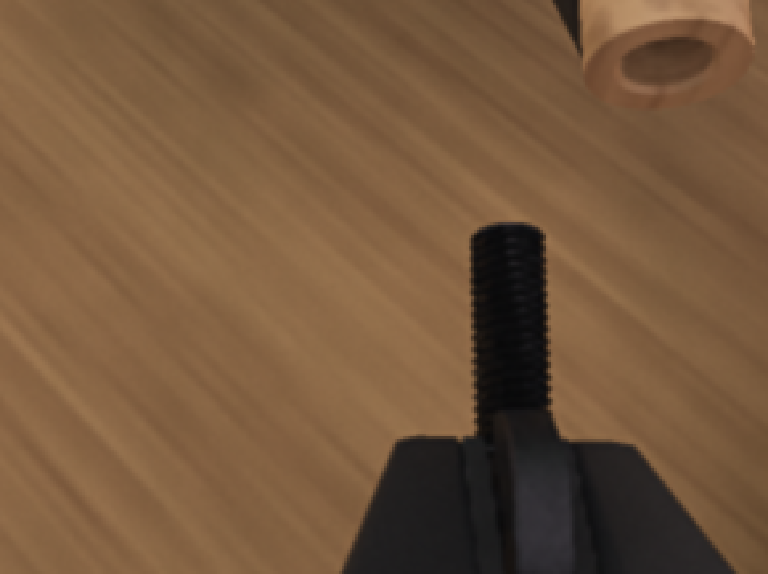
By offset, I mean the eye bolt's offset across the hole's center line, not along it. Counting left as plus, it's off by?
12.7 mm
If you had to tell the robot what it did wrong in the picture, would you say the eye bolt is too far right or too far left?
I'd say it's too far left.
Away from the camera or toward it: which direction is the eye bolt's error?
Away from the camera.
